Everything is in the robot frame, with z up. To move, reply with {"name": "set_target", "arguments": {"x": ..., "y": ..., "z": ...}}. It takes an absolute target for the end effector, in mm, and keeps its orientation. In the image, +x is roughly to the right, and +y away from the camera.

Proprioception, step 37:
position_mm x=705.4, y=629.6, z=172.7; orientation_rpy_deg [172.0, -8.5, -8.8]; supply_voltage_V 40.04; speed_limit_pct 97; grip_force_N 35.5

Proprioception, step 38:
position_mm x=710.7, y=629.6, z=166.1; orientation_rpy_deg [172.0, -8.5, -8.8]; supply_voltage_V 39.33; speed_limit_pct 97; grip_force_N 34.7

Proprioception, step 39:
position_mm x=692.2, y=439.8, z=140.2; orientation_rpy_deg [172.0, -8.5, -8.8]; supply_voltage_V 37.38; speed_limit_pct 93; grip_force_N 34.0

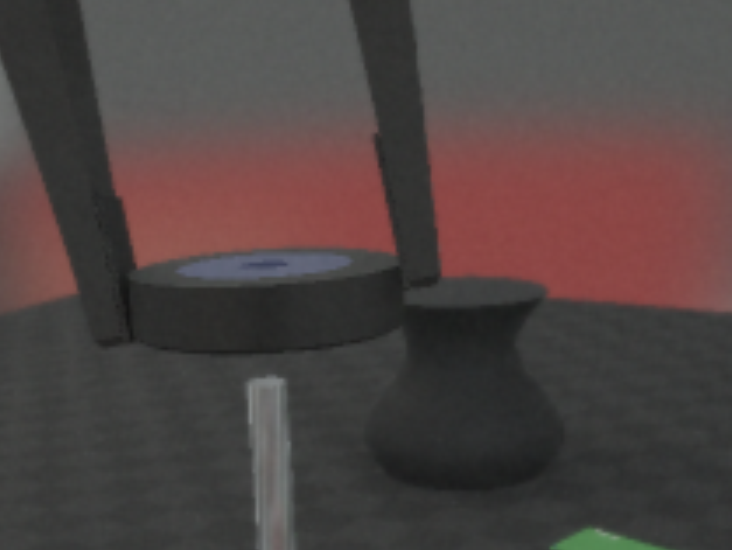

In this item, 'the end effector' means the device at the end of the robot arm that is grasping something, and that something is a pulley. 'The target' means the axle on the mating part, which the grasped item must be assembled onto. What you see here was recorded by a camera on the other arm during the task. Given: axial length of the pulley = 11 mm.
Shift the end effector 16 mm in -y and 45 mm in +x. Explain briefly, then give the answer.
Now at x=692.2, y=439.8, z=140.2
Move by x=45.0, y=-16.0, z=0.0
x: 692.2 + 45.0 = 737.2
y: 439.8 - 16.0 = 423.8
z: 140.2 + 0.0 = 140.2
Answer: {"name": "set_target", "arguments": {"x": 737.2, "y": 423.8, "z": 140.2}}

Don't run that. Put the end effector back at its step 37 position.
{"name": "set_target", "arguments": {"x": 705.4, "y": 629.6, "z": 172.7}}
